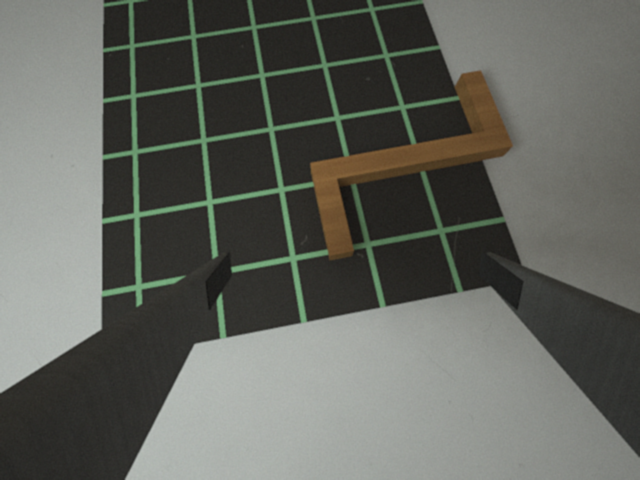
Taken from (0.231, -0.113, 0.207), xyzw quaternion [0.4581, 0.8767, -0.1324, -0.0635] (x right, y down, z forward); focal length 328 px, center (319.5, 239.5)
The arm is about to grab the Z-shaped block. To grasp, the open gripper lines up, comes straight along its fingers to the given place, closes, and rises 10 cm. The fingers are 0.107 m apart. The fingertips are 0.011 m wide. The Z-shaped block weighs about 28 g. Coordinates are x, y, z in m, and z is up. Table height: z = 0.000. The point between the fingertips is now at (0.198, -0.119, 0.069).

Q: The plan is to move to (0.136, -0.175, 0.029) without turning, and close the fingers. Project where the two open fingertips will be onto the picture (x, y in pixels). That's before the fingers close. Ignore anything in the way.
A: (241, 147) and (413, 147)

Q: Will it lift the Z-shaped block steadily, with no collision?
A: No
